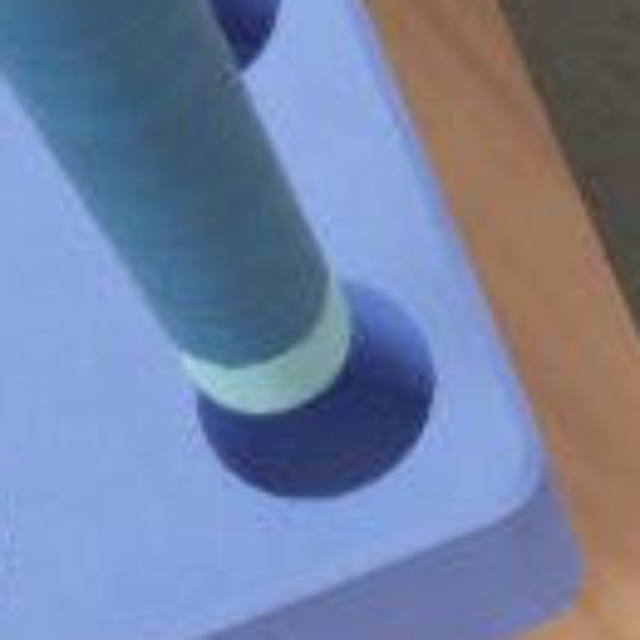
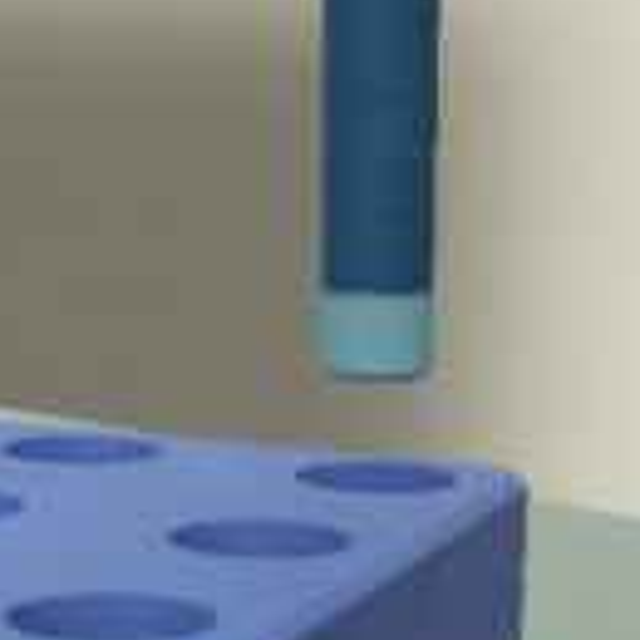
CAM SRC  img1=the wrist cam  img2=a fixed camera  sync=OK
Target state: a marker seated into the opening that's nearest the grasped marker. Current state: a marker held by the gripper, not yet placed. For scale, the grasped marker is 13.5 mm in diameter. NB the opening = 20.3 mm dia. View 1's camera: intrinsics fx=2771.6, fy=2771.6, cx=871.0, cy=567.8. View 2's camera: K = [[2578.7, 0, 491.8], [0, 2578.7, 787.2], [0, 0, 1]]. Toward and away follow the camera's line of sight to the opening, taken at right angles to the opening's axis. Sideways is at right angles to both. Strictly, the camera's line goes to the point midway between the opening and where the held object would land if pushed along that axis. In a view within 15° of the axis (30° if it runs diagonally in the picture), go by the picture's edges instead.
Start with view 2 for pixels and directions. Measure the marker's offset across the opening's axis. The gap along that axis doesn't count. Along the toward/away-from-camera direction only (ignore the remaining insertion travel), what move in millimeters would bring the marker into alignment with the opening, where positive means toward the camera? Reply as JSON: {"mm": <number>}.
{"mm": -1.3}
